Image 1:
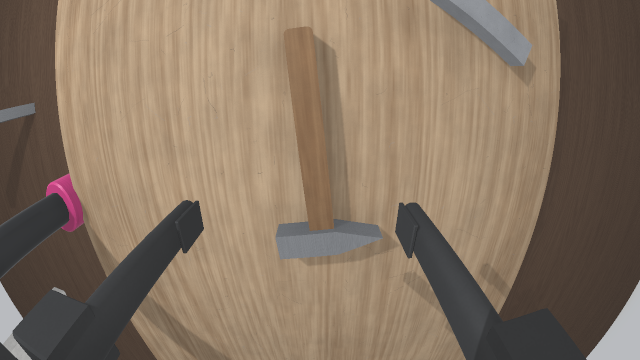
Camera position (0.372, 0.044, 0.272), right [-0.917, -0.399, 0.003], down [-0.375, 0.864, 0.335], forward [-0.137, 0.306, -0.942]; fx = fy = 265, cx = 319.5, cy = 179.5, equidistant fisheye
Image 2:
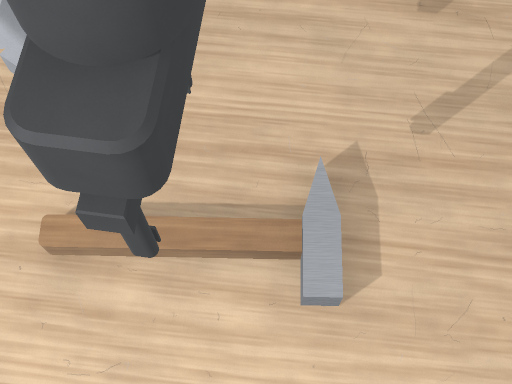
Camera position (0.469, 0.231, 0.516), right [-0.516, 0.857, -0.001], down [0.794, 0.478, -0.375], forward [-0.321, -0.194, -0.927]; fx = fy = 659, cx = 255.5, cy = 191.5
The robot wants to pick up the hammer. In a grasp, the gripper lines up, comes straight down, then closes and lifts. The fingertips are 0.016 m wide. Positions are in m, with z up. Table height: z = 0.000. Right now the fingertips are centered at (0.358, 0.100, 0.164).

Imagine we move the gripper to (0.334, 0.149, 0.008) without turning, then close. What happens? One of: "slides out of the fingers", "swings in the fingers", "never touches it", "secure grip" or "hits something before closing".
swings in the fingers
